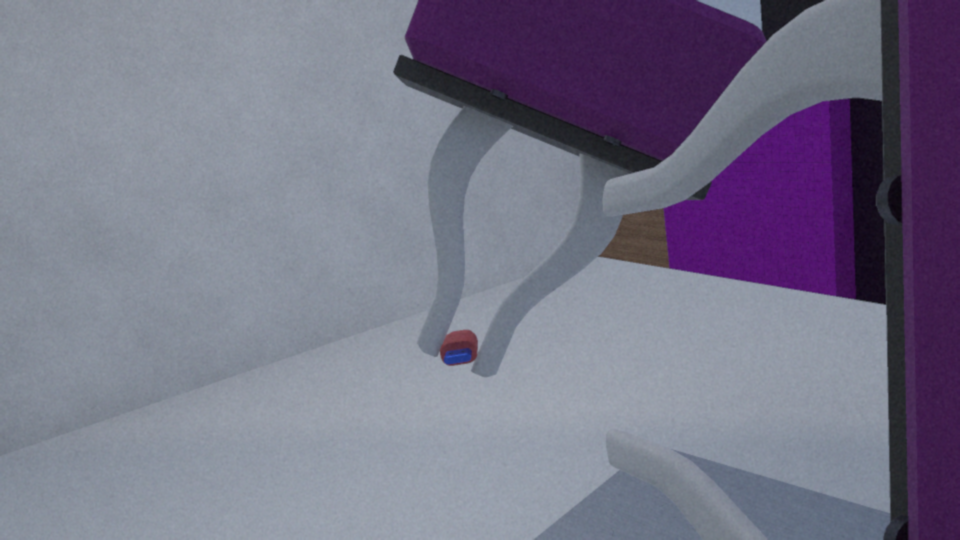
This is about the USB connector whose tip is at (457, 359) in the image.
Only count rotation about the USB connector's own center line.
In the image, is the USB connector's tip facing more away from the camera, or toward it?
Toward
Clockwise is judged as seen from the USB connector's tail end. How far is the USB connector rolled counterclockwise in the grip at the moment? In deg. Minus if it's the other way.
-31
